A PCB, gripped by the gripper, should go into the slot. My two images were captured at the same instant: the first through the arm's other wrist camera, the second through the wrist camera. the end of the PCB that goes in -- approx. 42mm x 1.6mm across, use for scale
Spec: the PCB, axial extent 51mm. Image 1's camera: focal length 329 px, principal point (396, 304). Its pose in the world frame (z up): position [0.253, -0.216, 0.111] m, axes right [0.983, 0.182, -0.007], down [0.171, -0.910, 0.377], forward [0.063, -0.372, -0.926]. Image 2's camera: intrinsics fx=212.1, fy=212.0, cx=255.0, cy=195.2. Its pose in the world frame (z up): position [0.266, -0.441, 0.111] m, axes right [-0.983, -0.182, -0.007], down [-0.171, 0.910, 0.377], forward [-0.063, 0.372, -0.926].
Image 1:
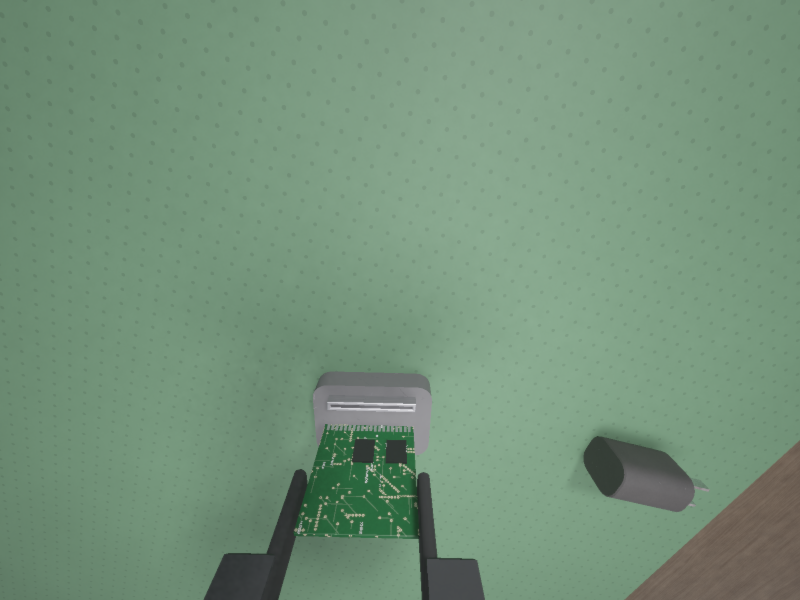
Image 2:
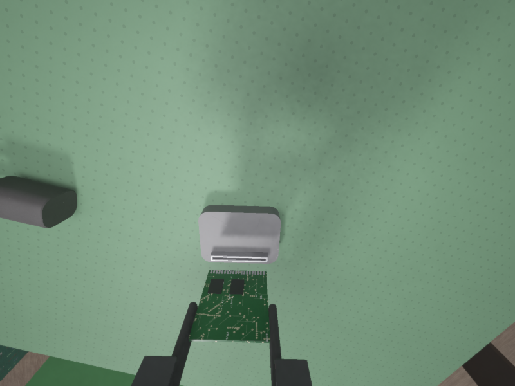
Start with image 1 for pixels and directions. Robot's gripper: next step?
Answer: It's lined up and straight, so slide it straight in.
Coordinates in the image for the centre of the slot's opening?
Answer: (371, 407)
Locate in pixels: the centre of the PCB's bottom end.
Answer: (369, 426)
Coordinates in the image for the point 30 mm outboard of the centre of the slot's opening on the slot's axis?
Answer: (366, 454)
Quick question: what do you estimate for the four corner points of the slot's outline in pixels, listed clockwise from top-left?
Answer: (330, 405), (412, 407), (412, 410), (330, 408)
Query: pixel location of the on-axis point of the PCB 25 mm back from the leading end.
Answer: (364, 470)
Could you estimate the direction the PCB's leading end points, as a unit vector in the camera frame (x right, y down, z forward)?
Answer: [0.01, -0.38, 0.93]
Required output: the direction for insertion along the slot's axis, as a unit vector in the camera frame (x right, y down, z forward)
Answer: [0.01, -0.38, 0.93]
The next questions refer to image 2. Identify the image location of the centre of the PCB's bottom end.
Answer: (237, 271)
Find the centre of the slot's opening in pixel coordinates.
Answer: (239, 259)
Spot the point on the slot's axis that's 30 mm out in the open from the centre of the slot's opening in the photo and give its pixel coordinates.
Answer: (235, 288)
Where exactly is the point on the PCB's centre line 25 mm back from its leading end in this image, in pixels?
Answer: (234, 299)
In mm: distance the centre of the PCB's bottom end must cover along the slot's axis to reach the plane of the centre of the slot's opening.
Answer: 13 mm
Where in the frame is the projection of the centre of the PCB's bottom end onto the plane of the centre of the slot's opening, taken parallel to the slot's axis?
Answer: (239, 259)
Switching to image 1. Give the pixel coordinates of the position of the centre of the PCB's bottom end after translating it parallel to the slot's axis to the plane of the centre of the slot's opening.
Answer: (371, 407)
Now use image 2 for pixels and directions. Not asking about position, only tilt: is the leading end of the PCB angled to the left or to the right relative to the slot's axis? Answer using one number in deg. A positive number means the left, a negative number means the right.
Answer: 0
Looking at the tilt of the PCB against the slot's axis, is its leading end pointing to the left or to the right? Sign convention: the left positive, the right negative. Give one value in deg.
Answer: 0
